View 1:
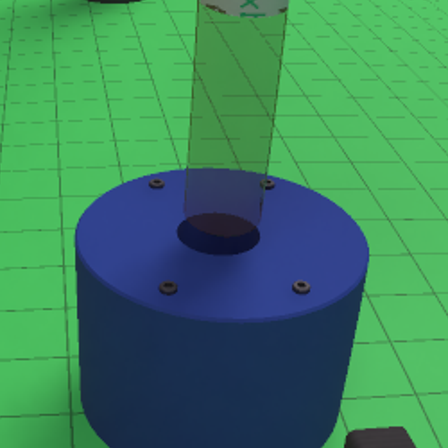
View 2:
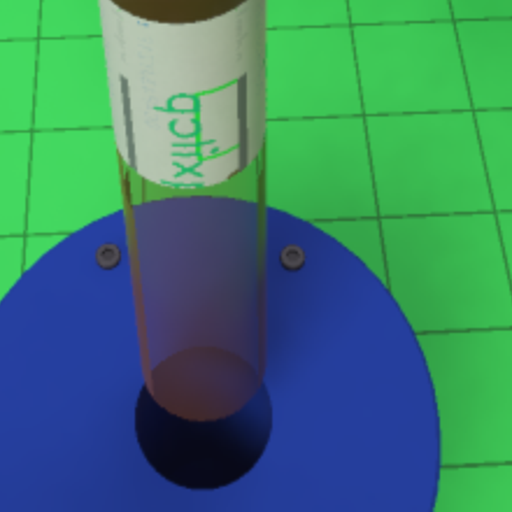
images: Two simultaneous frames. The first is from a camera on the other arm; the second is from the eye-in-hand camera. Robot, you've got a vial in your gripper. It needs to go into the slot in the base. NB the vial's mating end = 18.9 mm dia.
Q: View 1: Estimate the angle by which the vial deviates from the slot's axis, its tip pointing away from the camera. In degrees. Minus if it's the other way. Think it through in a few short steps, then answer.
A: If it were straight, the vial would be seen about 61° from end-on
It's seen about 54° from end-on
Its back end leans 61 - 54 = 7° toward the camera, so its tip points away from the camera
Answer: +7
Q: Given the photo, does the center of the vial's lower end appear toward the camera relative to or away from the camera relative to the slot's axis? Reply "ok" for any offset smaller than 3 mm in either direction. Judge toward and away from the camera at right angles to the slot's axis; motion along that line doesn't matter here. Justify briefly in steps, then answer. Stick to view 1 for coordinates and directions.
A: View 1: tip at (222, 215), slot at (218, 233)
View 2: tip at (204, 362), slot at (203, 415)
Let g be the gap along the axis, d the offset away from view 1's camera, and s the offset to the right in view 1
s ≈ 0.6 mm
In view 1 it looks 4.4 mm out along the axis: 0.86 g + 0.51 d = 4.4
In view 2 it looks 7.2 mm out along the axis: 0.34 g - 0.92 d + 0.2 s = 7.2
Solving: g = 7.9 mm, d = -4.8 mm
Answer: Toward
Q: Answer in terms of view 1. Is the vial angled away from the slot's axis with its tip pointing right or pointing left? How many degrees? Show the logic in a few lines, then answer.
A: Tip at (222, 215)
50 mm back along its center line: (240, 26)
If it were straight, that would be at (232, 16)
The difference has a component of 8.3 px right
At about 4.7 px/mm, that's 8.3 / 4.7 = 1.8 mm
Its back end leans asin(1.8 / 50) = 2° that way, so its tip points left
Answer: Left, 2°
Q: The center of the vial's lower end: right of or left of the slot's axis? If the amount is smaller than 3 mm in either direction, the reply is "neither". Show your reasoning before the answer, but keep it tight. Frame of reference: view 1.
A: Tip at (222, 215), slot at (218, 233)
Gap along the axis ≈ 7.9 mm
Pushed straight in, it lands at (220, 243)
Its miss has a component of 2.4 px right
Scale that way ≈ 4.01 px/mm
Offset = 2.4 / 4.01 = 0.6 mm
Answer: neither
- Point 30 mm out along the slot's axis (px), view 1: (225, 123)
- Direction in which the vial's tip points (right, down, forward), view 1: [0.02, 0.70, 0.72]
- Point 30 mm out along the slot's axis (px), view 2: (199, 332)
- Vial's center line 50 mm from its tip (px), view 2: (192, 155)
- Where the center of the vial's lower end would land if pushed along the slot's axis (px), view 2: (205, 383)
